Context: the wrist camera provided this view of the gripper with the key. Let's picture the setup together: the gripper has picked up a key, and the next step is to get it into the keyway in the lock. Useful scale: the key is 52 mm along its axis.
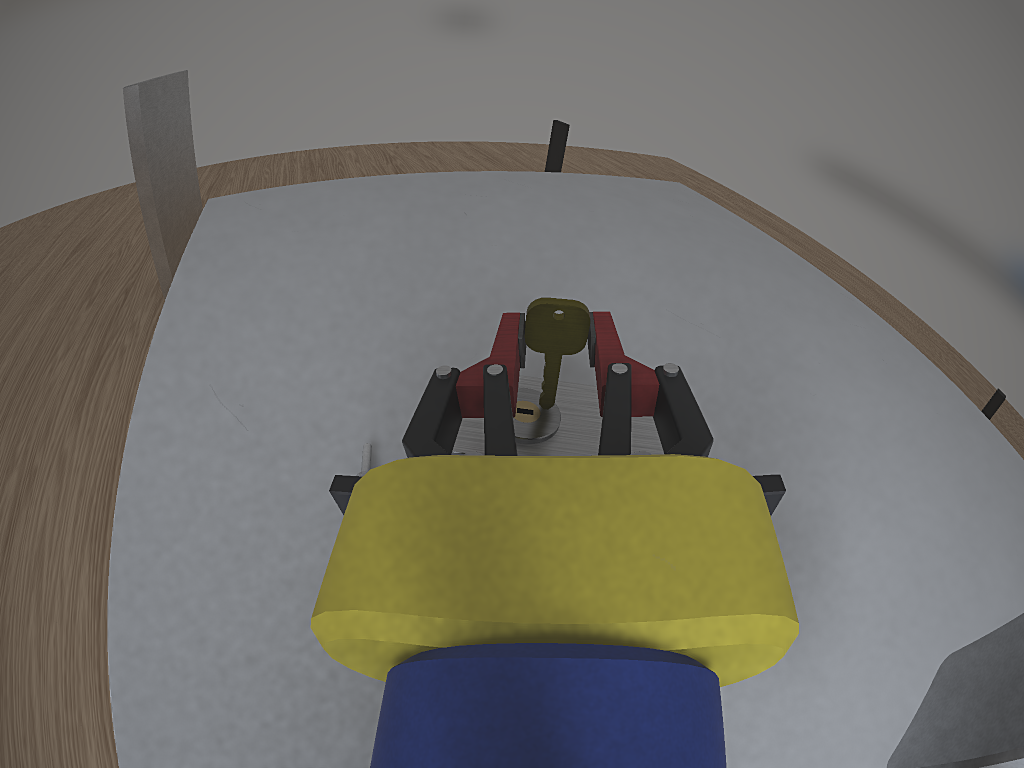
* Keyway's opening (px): (525, 411)
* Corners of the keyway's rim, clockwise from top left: (517, 407), (533, 410), (533, 415), (516, 412)
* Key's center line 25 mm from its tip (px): (552, 361)

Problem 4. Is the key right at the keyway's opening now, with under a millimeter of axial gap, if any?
Yes
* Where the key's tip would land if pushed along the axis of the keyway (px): (545, 407)

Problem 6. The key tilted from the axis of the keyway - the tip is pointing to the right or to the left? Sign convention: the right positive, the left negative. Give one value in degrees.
4

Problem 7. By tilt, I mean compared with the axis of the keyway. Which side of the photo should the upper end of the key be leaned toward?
The right.

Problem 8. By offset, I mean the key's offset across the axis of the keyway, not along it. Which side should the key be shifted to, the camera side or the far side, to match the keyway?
The camera side, 5 mm.

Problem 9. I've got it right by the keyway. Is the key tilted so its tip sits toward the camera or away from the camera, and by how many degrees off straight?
Tip away from the camera, 6°

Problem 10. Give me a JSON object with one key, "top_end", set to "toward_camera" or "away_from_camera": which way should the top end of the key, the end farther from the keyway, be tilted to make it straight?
{"top_end": "away_from_camera"}

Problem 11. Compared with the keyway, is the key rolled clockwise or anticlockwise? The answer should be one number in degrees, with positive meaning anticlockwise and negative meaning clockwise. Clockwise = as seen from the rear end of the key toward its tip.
-1
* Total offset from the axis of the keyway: 9 mm
